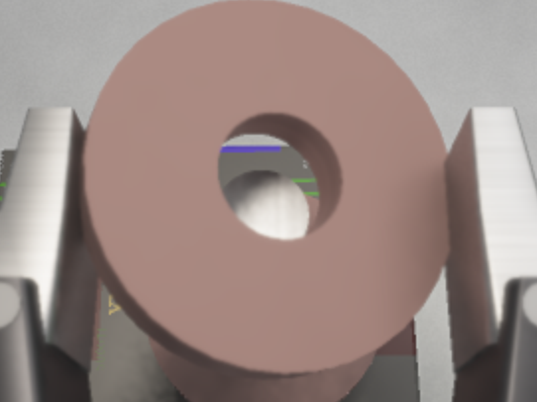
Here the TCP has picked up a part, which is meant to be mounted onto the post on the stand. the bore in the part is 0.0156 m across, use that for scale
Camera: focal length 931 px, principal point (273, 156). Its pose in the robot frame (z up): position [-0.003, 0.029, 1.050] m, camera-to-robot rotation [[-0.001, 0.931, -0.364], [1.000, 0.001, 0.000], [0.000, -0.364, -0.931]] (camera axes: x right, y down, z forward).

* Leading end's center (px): (261, 192)
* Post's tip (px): (261, 214)
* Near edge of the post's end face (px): (263, 260)
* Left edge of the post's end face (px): (214, 216)
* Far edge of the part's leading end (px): (257, 27)
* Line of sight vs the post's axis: 18°
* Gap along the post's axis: 11 mm
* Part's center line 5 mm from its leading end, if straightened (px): (260, 179)
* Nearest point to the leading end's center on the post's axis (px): (260, 188)
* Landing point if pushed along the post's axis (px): (262, 218)
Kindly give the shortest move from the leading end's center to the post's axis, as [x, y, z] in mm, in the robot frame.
[-0.6, -0.1, 0.0]
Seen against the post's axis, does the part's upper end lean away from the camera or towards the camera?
Towards
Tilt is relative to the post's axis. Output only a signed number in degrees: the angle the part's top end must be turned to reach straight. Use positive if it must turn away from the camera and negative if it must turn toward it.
3
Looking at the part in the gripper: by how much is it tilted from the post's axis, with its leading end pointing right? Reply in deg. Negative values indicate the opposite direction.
-18
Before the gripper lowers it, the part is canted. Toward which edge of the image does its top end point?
Right
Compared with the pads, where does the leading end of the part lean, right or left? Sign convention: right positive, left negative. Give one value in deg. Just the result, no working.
-19
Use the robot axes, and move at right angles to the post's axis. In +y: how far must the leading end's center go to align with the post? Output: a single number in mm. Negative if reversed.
0
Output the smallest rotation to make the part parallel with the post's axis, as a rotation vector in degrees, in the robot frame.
[19, -2, 0]
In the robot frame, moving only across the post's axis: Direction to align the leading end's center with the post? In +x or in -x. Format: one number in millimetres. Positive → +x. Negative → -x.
-1
